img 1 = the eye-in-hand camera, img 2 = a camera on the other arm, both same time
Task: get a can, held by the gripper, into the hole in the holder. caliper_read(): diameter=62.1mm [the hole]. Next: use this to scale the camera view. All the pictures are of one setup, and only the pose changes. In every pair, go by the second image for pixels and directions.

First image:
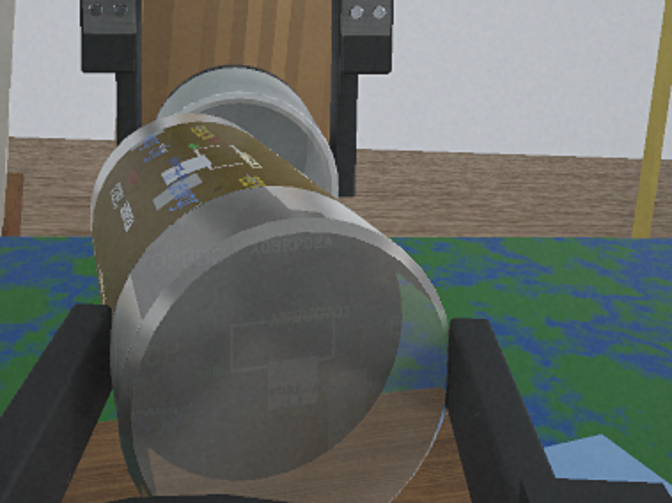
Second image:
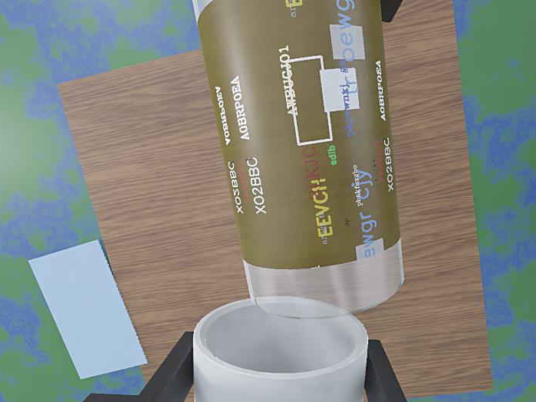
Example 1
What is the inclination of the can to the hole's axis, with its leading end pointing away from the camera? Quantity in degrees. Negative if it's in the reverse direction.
3
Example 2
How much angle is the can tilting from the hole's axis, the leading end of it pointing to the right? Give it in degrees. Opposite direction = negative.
11
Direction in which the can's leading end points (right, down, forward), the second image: [0.15, 0.97, 0.21]

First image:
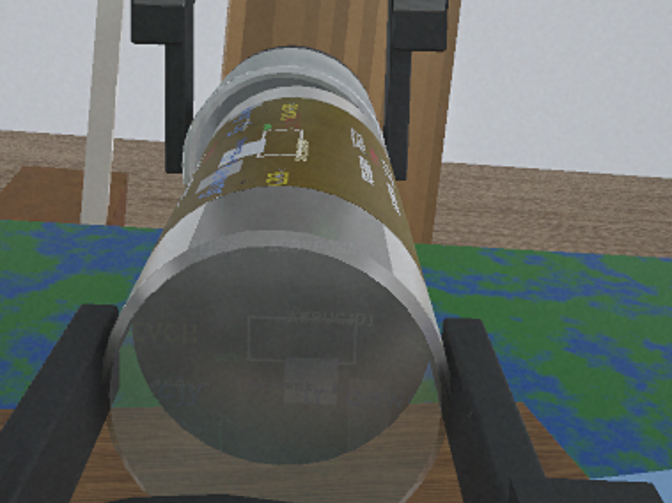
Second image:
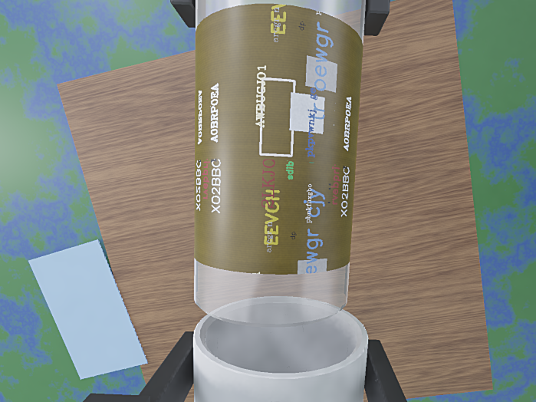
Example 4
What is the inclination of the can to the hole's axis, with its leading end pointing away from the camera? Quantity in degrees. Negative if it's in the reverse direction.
-3
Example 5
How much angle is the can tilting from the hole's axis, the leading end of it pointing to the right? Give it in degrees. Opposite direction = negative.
0
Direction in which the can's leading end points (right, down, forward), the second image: [-0.04, 0.99, 0.12]

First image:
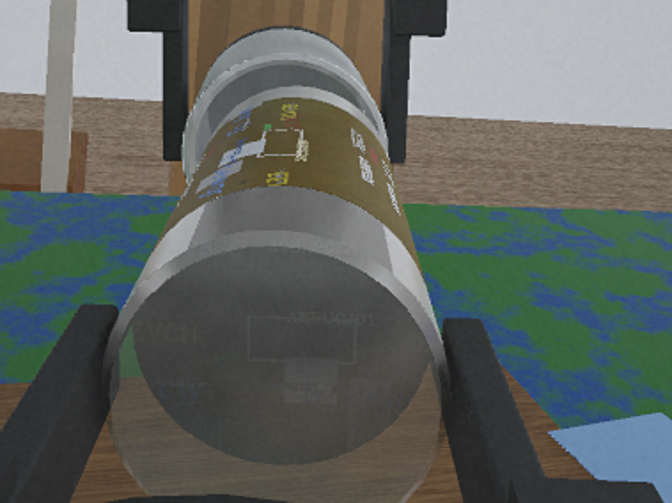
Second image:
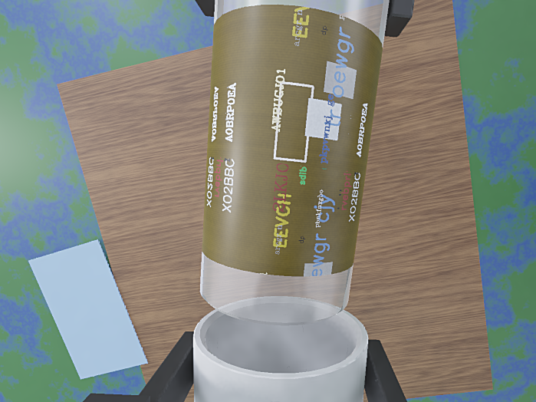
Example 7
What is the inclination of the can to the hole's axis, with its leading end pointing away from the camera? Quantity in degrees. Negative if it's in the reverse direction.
1
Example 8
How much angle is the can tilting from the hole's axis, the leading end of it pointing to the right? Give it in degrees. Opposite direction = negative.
-3
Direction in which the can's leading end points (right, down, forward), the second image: [-0.10, 0.98, 0.18]
